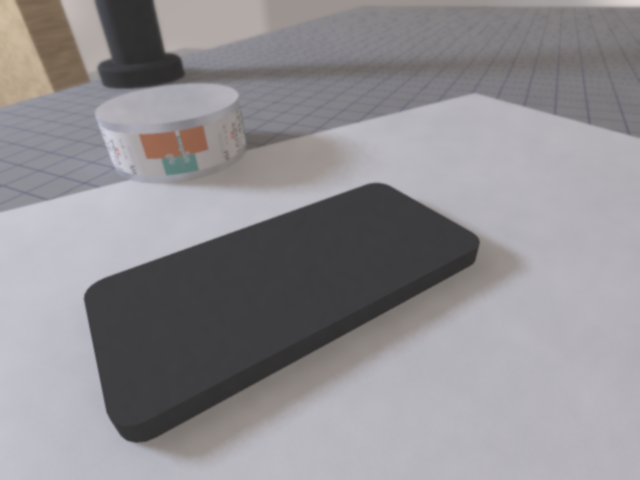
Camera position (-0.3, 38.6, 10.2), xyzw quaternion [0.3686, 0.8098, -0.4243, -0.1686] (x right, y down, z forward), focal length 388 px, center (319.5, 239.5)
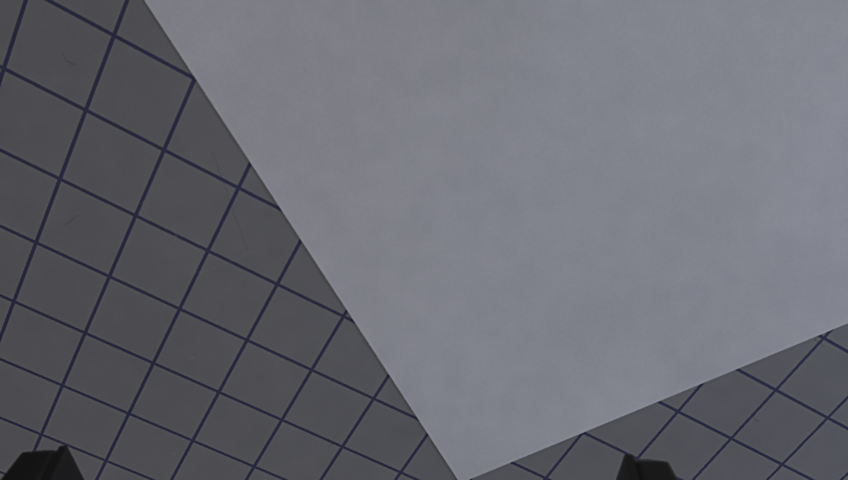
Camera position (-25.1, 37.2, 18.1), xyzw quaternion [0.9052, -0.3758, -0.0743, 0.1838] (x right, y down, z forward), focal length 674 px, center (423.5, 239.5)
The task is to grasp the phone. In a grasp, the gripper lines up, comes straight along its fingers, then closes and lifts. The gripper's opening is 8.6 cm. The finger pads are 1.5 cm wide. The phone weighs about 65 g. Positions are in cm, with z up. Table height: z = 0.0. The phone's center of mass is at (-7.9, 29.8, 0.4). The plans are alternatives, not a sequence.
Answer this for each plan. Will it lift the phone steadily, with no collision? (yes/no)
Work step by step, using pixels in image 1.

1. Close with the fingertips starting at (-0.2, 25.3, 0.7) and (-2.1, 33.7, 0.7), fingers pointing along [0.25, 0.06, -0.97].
Open fingertips: (34, 323) and (233, 449)
Their height above the table: 0.7 cm
Way in: clear.
The fingers overlap it by 0.3 cm from their tips.
They meet a corner or a slope.
That's too steep for friction to hold.
Answer: no

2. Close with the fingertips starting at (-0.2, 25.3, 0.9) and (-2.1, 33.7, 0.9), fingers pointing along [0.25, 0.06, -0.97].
Open fingertips: (33, 321) and (233, 448)
Their height above the table: 0.9 cm
Way in: clear.
The fingers overlap it by 0.2 cm from their tips.
They meet a corner or a slope.
That's too steep for friction to hold.
Answer: no

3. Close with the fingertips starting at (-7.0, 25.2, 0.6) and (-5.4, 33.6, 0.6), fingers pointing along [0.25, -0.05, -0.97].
Open fingertips: (203, 235) and (323, 362)
Their height above the table: 0.6 cm
Way in: clear.
The fingers overlap it by 0.4 cm from their tips.
Width at the pads: 6.8 cm
Once gripped, the pads press on it about 5° from head-on.
Weight: about 65 g
Center of mass: (294, 271)
The pads can hold that.
Answer: yes

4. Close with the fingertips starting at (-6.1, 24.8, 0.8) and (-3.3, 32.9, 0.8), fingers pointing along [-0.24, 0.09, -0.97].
Open fingertips: (181, 237) and (250, 396)
Their height above the table: 0.8 cm
Way in: clear.
The fingers overlap it by 0.3 cm from their tips.
Width at the pads: 6.8 cm
Once gripped, the pads press on it about 10° from head-on.
Weight: about 65 g
Center of mass: (294, 271)
The pads can hold that.
Answer: yes

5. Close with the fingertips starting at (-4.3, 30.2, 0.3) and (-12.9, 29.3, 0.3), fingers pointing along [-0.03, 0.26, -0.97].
Open fingertips: (224, 332) and (359, 215)
Their height above the table: 0.3 cm
Way in: a finger hits the phone at (345, 202).
Answer: no
